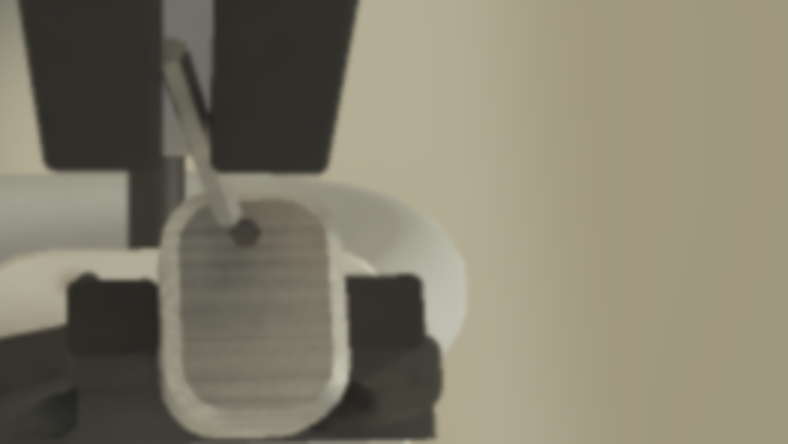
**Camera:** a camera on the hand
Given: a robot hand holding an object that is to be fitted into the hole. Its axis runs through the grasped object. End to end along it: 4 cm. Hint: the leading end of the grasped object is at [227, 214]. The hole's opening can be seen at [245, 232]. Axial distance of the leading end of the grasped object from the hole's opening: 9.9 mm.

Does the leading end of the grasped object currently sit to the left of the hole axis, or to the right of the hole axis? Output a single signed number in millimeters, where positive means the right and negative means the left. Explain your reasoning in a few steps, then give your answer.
Tip at [227, 214], hole at [245, 232]
Gap along the axis ≈ 9.9 mm
Pushed straight in, it lands at [221, 232]
Its miss has a component of 24.0 px to the left
Scale that way ≈ 8.99 px/mm
Offset = 24.0 / 8.99 = 2.7 mm
So: -2.7
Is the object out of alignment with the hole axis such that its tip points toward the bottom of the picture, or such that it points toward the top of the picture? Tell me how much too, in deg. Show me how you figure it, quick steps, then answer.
Tip at [227, 214]
30 mm back along its center line: [187, 99]
If it were straight, that would be at [252, 145]
The difference has a component of 48.1 px toward the top of the picture
At about 11.04 px/mm, that's 48.1 / 11.04 = 4.4 mm
Its back end leans asin(4.4 / 30) = 8° that way, so its tip points toward the bottom of the picture
So: 8° down
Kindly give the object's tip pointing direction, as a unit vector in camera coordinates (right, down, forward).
[0.14, 0.40, 0.91]
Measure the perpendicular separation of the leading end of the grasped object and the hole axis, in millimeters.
2.7
